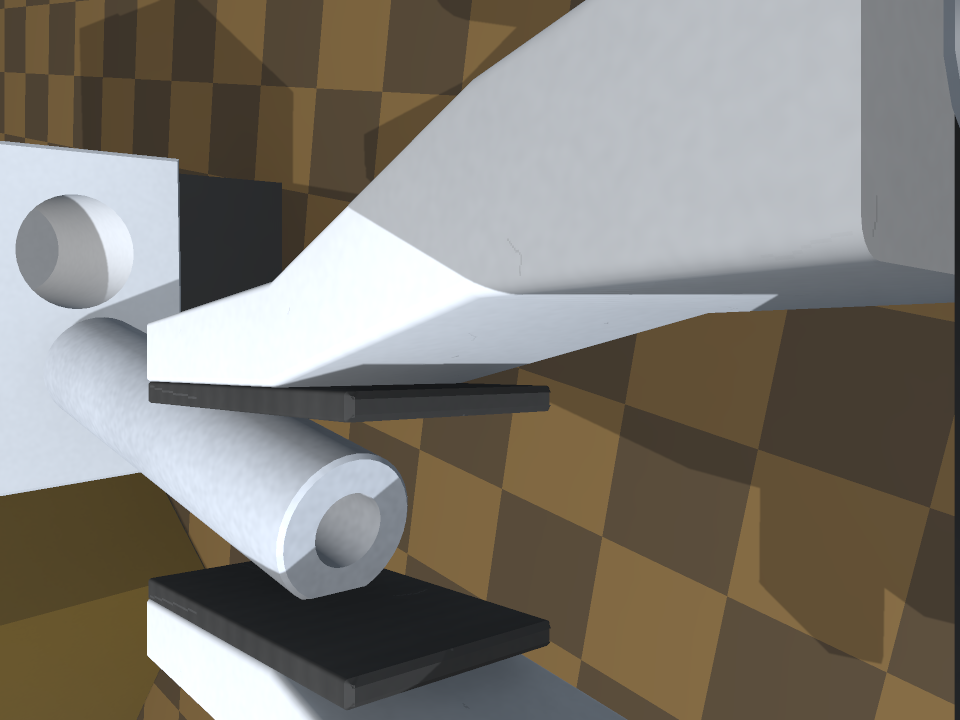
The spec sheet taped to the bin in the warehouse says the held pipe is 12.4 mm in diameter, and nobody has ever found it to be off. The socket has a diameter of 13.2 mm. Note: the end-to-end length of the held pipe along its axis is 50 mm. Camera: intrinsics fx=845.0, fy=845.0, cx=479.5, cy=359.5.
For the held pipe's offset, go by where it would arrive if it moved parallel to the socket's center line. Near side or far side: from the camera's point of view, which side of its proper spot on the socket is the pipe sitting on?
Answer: Far side
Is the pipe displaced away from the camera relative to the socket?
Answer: Yes
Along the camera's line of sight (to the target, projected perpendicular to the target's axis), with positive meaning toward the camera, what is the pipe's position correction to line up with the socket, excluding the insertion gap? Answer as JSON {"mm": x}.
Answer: {"mm": 4.7}
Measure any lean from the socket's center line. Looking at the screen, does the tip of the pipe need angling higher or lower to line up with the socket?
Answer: Lower
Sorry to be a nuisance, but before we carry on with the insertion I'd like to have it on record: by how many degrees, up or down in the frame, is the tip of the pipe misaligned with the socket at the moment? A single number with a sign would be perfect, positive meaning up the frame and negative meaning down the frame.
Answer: +7.5°
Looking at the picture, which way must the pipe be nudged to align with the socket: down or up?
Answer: Up
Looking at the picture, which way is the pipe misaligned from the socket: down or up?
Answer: Down
